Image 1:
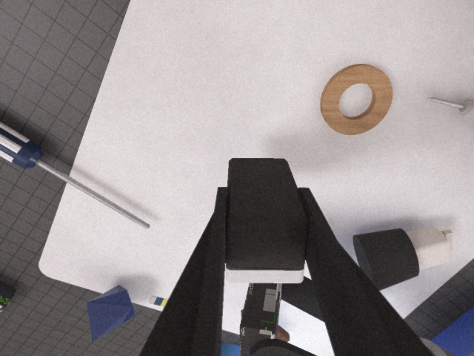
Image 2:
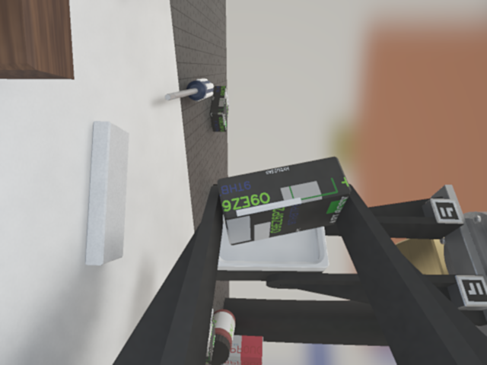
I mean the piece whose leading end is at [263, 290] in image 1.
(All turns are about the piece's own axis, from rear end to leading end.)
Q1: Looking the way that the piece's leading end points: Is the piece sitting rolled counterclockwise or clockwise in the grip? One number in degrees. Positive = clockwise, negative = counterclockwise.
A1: -12
